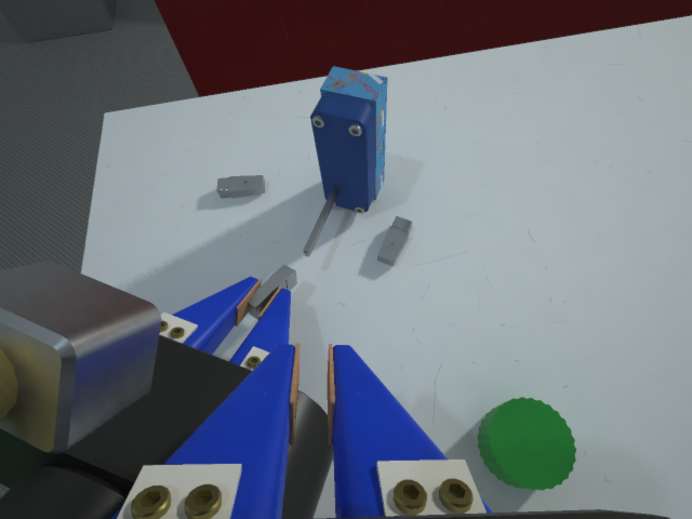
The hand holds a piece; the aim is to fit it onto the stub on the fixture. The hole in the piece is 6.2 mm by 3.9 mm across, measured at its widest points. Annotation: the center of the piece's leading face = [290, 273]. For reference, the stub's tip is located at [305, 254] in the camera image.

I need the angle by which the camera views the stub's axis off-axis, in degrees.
66.8
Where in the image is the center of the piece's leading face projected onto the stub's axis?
[296, 273]
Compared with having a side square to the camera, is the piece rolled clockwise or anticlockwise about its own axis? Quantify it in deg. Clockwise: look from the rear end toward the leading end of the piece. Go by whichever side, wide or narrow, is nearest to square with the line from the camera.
30.8° anticlockwise
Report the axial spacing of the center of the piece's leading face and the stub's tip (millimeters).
13
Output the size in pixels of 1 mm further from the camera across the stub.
0.7
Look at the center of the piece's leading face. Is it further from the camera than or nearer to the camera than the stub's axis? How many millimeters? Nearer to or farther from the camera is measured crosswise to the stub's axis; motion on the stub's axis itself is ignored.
5 mm further
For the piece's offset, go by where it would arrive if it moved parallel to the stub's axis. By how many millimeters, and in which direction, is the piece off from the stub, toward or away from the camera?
5 mm away from the camera
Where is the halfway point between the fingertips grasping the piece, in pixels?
[269, 291]
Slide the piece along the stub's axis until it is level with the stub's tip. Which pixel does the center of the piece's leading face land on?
[299, 255]
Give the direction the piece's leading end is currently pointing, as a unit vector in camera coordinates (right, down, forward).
[0.54, -0.59, 0.60]
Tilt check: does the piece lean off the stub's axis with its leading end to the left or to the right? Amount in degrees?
17.8° right
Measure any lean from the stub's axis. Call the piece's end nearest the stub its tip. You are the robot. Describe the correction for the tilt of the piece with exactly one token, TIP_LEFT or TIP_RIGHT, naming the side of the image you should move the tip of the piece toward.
TIP_LEFT
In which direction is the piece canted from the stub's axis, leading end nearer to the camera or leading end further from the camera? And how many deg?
10.9° further
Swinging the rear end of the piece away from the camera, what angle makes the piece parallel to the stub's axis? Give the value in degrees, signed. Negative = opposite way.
10.9
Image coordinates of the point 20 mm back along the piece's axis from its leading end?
[267, 296]
